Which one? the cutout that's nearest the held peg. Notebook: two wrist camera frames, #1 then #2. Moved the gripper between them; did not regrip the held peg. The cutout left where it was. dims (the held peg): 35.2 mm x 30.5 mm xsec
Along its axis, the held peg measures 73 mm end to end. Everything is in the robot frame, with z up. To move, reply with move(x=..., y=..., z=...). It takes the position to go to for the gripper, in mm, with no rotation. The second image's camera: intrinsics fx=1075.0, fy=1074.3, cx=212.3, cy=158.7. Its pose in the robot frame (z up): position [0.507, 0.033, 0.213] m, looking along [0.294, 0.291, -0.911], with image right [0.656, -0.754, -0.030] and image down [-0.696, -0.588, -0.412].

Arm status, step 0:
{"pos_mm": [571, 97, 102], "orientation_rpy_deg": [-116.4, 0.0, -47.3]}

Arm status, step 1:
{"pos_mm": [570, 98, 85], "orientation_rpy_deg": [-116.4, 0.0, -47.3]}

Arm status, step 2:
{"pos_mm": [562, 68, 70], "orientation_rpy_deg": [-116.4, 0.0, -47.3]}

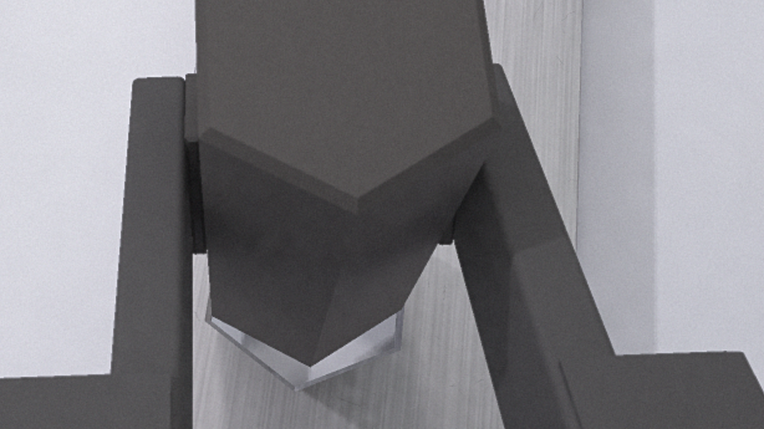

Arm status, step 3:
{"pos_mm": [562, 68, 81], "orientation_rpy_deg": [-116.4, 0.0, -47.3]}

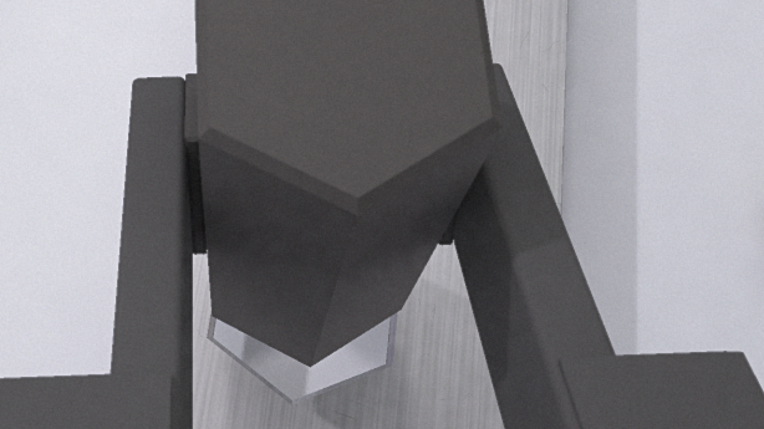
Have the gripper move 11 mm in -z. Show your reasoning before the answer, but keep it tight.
Now at [562, 68, 81]
Move by [0, 0, -11]
x: 562 + 0 = 562
y: 68 + 0 = 68
z: 81 - 11 = 70
Final answer: move(x=562, y=68, z=70)
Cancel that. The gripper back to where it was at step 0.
move(x=571, y=97, z=102)
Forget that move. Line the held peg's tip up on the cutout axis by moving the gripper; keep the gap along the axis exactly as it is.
move(x=563, y=67, z=81)
